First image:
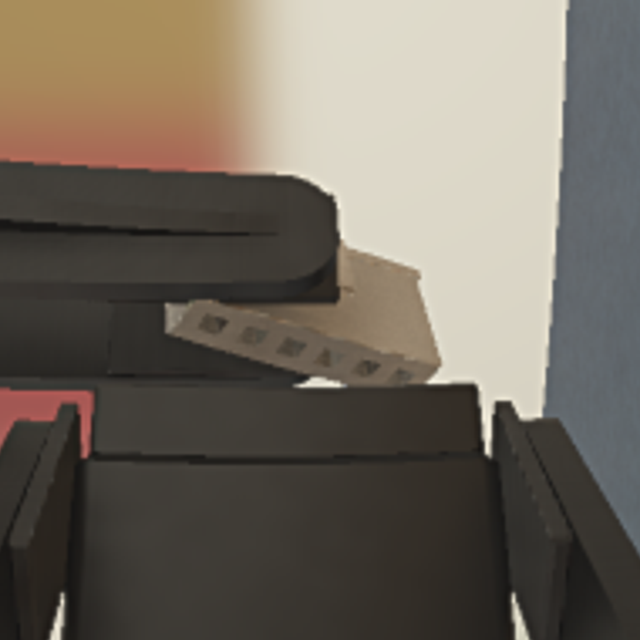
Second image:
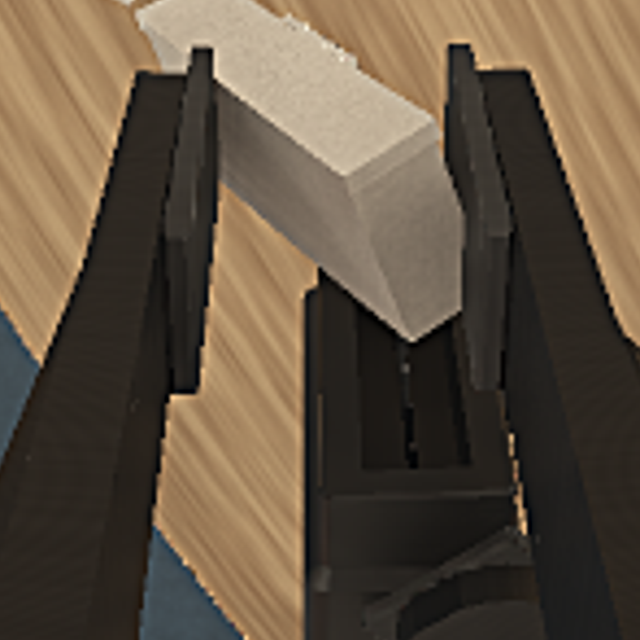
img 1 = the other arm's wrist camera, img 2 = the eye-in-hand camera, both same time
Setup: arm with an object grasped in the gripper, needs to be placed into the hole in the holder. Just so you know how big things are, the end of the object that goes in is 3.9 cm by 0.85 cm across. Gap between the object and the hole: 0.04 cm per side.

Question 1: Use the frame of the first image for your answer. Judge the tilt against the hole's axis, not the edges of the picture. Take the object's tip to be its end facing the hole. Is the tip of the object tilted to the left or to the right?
The tip is tilted to the right.
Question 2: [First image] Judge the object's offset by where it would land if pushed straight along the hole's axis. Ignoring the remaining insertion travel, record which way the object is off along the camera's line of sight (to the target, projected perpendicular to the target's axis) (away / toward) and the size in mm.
Away, 7 mm
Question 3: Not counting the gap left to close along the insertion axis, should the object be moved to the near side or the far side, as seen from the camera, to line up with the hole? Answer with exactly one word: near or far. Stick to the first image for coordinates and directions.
near
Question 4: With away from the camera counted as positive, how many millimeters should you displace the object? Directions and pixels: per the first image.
-7 mm
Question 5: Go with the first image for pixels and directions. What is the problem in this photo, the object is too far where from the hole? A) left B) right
B
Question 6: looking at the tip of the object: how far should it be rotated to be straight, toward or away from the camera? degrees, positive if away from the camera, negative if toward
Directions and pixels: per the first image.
+17°
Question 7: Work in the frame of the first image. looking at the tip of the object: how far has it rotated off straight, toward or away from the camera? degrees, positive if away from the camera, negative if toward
-17°
